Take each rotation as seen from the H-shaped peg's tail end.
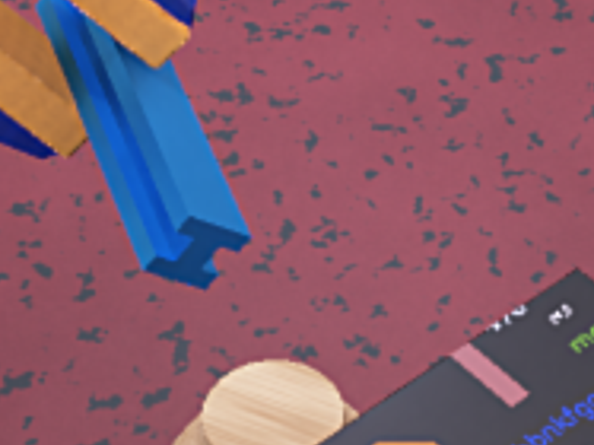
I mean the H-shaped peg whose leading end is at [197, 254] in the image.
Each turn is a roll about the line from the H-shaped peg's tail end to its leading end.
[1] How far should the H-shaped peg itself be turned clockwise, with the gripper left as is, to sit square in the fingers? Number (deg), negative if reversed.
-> -7
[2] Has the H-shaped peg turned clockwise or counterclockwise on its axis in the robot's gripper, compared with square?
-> clockwise
